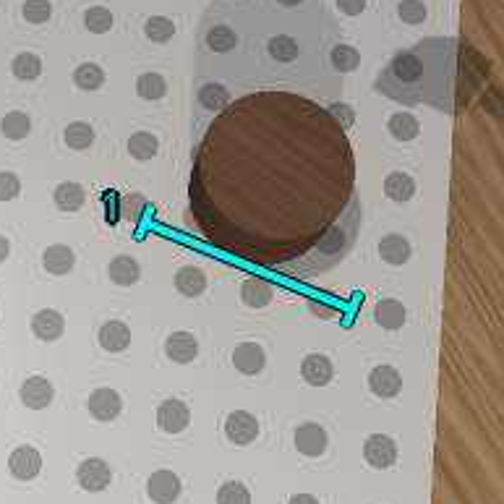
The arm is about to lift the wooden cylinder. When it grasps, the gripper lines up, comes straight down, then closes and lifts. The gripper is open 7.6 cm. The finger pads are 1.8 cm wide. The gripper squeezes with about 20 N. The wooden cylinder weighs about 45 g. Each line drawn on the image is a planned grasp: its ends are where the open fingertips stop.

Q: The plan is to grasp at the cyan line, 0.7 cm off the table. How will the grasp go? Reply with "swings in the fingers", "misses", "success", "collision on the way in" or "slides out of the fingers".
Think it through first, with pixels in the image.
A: Open fingertips: [144, 222] and [352, 309]
Way in: clear.
The fingers overlap it by 2.9 cm from their tips.
They meet a corner or a slope.
That's too steep for friction to hold.
Answer: slides out of the fingers
